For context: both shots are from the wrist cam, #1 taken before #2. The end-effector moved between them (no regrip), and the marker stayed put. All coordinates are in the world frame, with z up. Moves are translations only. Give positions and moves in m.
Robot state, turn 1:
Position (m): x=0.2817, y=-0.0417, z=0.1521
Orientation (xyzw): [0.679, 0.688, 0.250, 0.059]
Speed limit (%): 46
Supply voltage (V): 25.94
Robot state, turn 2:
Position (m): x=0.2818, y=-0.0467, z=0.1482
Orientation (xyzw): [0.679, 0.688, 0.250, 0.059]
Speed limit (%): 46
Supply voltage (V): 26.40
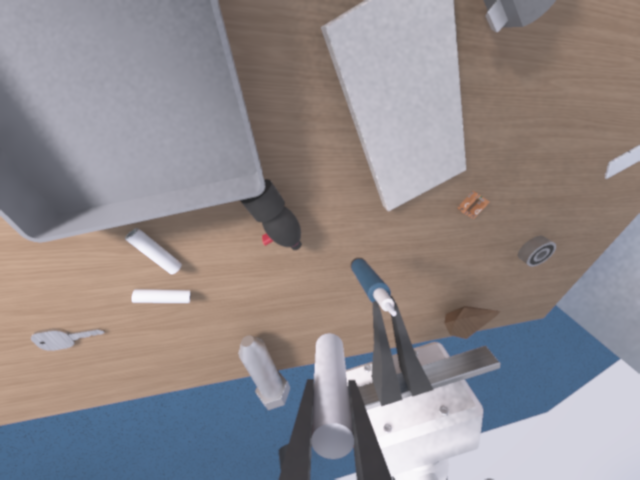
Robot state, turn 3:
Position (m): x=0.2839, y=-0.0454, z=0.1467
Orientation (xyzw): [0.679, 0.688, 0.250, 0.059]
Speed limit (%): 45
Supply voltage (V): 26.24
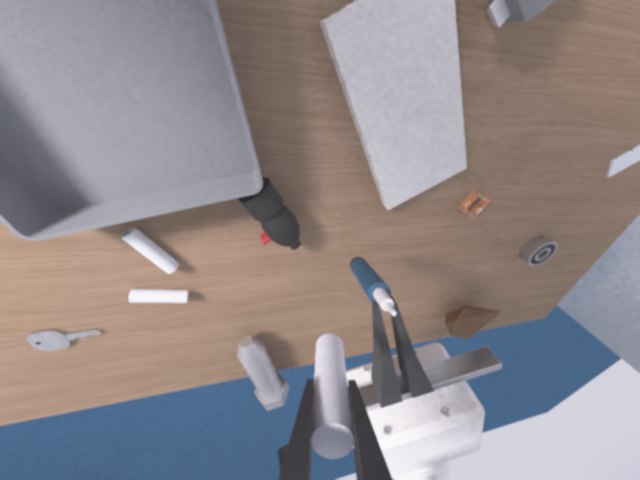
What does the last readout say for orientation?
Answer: [0.679, 0.688, 0.250, 0.059]
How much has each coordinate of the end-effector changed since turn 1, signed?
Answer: x=0.0022, y=-0.0037, z=-0.0054
